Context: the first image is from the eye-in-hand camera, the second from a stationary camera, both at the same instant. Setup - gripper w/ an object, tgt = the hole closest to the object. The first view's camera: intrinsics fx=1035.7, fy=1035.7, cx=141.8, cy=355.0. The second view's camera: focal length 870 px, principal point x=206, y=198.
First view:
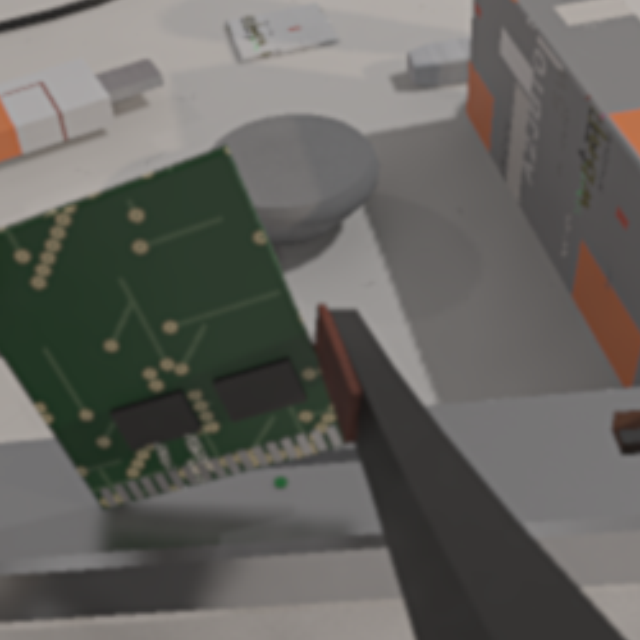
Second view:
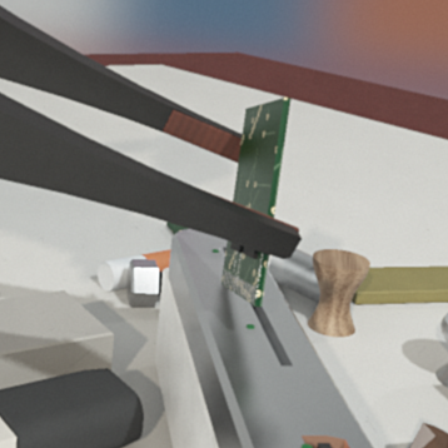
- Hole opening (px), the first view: x=278, y=460
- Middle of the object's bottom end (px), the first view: x=224, y=474
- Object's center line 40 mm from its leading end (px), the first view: x=96, y=242
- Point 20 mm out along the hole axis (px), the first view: x=268, y=359
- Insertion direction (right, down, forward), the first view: [0.16, 0.72, 0.68]
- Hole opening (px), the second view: x=267, y=327
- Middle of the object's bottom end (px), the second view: x=239, y=294
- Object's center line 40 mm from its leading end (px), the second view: x=263, y=127
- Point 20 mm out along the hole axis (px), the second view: x=278, y=246
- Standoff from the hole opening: 5 mm
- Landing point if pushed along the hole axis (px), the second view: x=237, y=313
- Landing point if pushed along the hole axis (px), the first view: x=227, y=496
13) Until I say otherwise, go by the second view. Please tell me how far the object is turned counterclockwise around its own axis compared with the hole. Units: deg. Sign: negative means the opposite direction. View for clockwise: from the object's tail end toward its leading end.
0
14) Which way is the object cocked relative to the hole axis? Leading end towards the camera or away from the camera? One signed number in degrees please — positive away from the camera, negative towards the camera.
-16
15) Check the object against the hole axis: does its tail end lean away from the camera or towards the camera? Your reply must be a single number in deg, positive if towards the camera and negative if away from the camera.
-16
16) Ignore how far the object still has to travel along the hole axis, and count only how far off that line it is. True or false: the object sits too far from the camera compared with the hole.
True
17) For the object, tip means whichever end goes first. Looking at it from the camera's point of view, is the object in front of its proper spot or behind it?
behind
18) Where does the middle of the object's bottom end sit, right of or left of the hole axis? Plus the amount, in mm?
Left, 7 mm
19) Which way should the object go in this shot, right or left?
It should go right.
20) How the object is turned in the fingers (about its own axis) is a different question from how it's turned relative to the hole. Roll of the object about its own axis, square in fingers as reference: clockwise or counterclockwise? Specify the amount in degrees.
Clockwise, 2 degrees
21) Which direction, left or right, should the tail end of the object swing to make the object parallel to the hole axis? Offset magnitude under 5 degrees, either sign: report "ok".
ok
